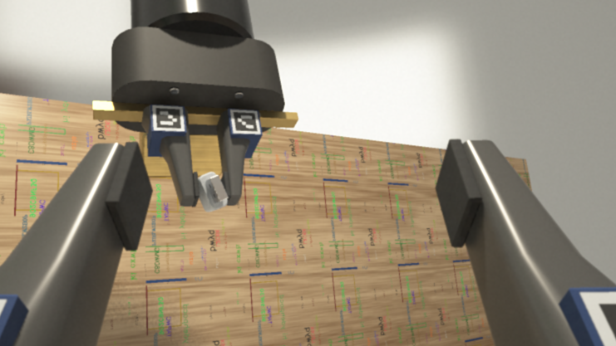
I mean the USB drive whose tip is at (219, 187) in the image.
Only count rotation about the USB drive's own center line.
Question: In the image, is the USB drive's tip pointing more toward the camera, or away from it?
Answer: Toward

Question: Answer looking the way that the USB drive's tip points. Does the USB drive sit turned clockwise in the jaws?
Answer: Yes

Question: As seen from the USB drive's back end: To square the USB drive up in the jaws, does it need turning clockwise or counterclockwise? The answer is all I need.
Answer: Counterclockwise

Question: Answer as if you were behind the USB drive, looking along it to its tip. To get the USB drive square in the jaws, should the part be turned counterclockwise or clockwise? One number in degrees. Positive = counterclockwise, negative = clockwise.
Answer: 22.5
